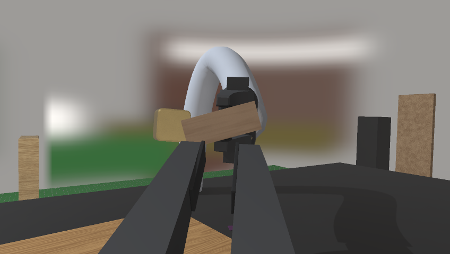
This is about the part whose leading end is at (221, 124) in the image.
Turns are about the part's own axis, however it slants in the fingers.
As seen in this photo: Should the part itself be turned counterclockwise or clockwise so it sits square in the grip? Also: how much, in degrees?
Clockwise, 18°
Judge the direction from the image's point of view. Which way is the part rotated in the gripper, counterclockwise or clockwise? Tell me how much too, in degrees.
Counterclockwise, 18°
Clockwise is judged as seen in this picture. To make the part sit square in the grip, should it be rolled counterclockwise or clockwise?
Clockwise
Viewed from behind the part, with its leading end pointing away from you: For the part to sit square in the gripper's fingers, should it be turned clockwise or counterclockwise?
Counterclockwise
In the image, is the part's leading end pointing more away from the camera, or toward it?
Toward
